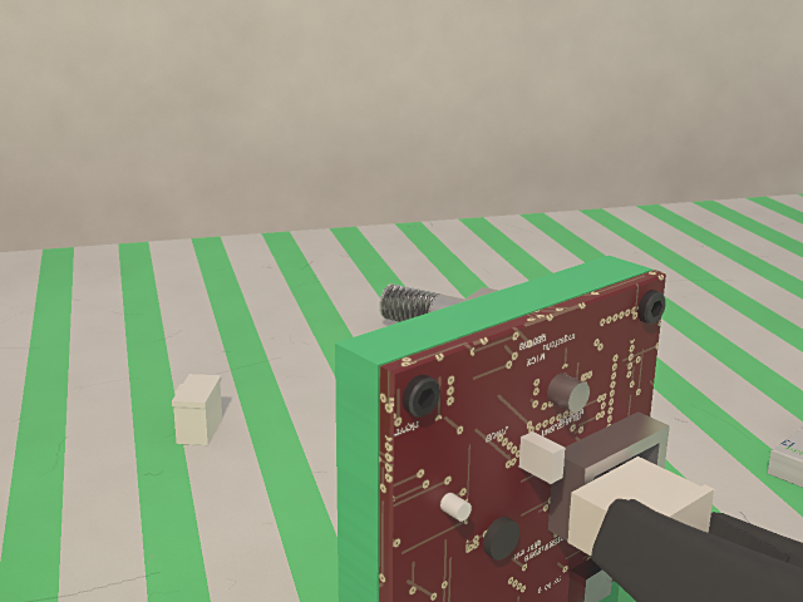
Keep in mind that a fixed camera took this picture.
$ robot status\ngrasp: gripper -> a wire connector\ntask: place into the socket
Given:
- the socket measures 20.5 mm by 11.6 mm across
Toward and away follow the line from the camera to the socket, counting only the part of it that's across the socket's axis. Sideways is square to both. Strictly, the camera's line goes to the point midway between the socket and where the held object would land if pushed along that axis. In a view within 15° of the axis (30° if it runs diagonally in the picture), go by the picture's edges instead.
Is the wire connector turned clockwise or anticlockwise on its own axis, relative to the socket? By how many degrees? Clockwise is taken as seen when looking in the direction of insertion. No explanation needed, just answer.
Anticlockwise, 1 deg
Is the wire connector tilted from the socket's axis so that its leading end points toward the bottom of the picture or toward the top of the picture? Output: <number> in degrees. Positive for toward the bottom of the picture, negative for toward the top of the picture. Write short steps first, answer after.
Leading end at x=602, y=497
10 mm back along its center line: x=645, y=520
If it were straight, that would be at x=645, y=520
The difference has a component of 0.0 px toward the top of the picture
At about 5.45 px/mm, that's 0.0 / 5.45 = 0.0 mm
Its back end leans asin(0.0 / 10) = 0° that way
Answer: 0
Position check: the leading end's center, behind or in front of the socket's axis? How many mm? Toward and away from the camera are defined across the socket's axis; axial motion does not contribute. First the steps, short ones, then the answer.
Leading end at x=602, y=497, socket at x=625, y=485
Gap along the axis ≈ 0.5 mm
Pushed straight in, it lands at x=600, y=496
Its miss has a component of 17.0 px toward the viewer
Scale that way ≈ 2.64 px/mm
Offset = 17.0 / 2.64 = 6.4 mm
Answer: In front, 6.4 mm
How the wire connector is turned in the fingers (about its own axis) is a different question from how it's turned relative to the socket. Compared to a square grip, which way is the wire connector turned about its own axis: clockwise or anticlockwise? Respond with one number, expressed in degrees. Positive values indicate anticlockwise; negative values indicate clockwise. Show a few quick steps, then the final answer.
Across its leading end, its midline runs from x=600, y=522 to x=604, y=473
Square in the fingers, that would run from x=592, y=524 to x=612, y=471
So it's rolled about 26° anticlockwise
Answer: 26
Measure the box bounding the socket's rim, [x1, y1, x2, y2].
[589, 442, 659, 529]
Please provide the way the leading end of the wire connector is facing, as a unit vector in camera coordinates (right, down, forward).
[-0.65, -0.28, 0.70]
